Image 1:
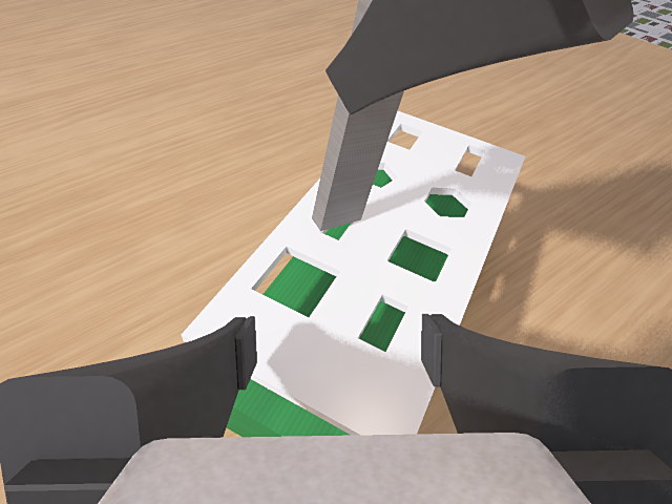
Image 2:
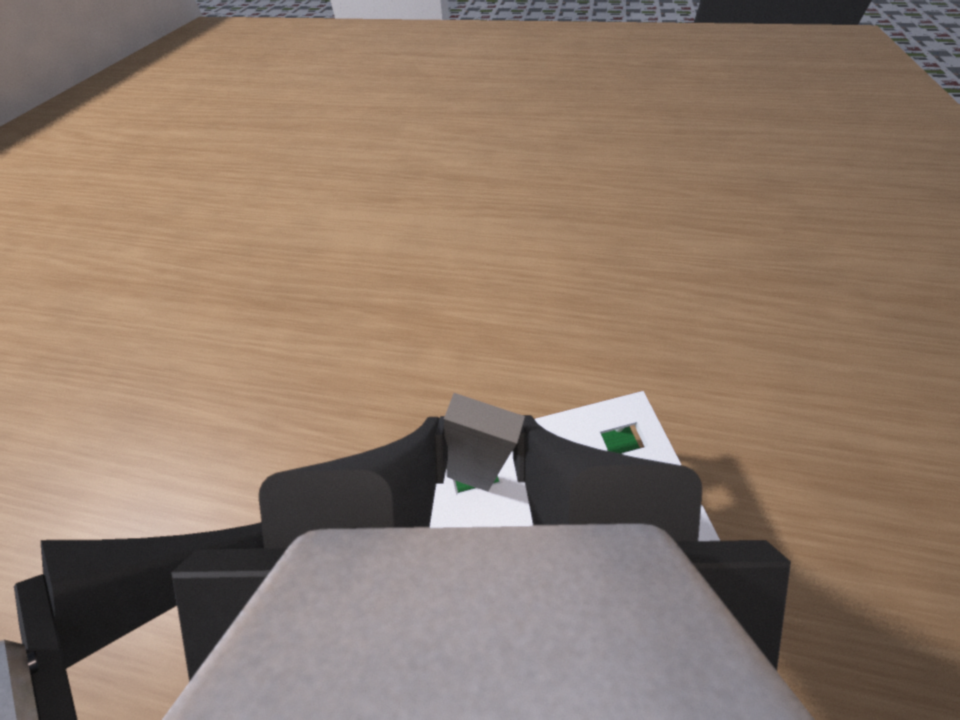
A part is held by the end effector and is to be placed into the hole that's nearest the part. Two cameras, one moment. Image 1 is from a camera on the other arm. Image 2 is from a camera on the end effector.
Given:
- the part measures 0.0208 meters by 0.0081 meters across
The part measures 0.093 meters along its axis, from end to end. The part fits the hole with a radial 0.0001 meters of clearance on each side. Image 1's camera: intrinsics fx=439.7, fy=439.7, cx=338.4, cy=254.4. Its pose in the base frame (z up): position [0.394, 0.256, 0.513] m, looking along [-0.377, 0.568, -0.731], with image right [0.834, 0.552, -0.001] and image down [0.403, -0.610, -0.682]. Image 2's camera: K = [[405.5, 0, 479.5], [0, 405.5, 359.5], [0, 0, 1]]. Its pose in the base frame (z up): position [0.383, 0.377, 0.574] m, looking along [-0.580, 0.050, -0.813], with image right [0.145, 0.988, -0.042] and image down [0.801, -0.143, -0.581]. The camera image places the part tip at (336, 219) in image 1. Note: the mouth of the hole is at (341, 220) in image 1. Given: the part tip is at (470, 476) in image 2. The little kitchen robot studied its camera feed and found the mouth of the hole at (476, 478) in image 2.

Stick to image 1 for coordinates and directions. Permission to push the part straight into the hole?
Not yet. Tilt the part's tail end 6 degrees left, pivoting on its tip. Roll it 33 degrees counterclockwise, as seen from its tail end. Shift the part 2.2 mm right and 2.4 mm farther from the camera. Then push it straight in.
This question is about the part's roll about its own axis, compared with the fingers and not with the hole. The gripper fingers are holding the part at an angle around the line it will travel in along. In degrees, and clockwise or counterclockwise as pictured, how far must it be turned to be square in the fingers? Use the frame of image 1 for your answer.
19 degrees, counterclockwise
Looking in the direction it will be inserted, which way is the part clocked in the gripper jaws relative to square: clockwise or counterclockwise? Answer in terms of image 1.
Clockwise
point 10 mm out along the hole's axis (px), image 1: (343, 204)
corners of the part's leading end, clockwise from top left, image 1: (311, 218), (351, 207), (361, 219), (320, 231)
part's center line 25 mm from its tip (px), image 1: (348, 174)
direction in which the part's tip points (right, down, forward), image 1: [-0.20, 0.64, 0.74]
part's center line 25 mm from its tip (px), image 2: (472, 466)
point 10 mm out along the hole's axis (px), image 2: (476, 473)
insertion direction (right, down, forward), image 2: [0.02, 0.50, 0.87]
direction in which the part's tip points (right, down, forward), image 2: [-0.06, 0.43, 0.90]
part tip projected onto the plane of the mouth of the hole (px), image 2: (470, 477)
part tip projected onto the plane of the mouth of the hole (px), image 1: (336, 223)
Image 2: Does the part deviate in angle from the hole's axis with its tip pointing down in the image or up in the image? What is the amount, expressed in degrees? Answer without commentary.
4 degrees up
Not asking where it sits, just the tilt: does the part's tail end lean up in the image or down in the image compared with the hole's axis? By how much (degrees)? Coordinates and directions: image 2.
4 degrees down
